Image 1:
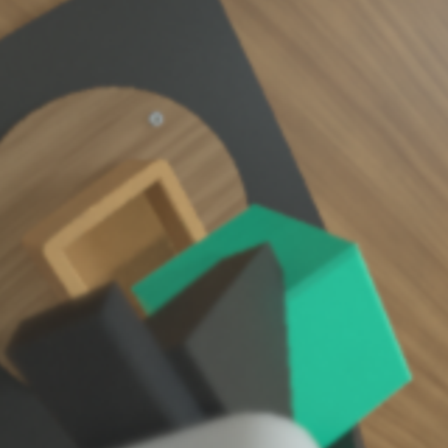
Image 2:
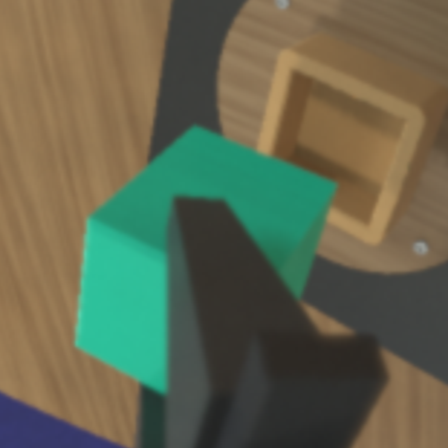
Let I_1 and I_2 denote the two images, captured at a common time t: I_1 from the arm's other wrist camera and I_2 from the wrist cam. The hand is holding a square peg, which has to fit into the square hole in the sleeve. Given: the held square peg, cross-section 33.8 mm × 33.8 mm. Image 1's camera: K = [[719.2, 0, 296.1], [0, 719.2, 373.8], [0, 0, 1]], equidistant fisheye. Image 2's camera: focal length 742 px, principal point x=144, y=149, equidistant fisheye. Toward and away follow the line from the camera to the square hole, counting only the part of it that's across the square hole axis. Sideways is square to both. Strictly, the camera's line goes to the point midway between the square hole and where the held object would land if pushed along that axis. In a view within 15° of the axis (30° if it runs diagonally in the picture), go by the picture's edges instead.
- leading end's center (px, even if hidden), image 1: x=224, y=301
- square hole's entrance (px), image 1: x=141, y=263
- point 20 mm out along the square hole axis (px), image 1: x=173, y=274
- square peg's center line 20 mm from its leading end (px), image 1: x=262, y=328
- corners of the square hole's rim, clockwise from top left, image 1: x=62, y=251, x=159, y=179, x=212, y=274, x=125, y=345
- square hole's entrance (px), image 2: x=331, y=149
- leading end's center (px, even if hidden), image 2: x=250, y=214
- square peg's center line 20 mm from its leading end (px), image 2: x=212, y=261
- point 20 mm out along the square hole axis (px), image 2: x=296, y=177
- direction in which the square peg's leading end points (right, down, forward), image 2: [0.51, -0.41, 0.76]
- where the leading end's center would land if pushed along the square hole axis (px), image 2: x=337, y=144
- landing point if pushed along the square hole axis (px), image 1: x=141, y=272

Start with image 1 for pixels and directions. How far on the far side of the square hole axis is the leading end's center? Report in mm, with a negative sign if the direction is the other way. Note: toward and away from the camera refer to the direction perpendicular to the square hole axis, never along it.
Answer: +1

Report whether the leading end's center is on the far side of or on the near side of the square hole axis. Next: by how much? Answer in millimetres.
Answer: 1 mm to the far side

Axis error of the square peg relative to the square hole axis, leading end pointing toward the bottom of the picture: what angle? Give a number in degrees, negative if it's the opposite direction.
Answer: -7

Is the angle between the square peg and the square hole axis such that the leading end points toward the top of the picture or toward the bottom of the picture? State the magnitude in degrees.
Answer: 7° up

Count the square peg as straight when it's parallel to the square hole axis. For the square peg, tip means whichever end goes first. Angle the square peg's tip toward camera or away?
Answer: toward

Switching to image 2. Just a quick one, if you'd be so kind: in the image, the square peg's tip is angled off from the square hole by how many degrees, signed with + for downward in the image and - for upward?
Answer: -8°

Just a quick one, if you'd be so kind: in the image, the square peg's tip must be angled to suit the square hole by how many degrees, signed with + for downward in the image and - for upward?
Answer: +8°
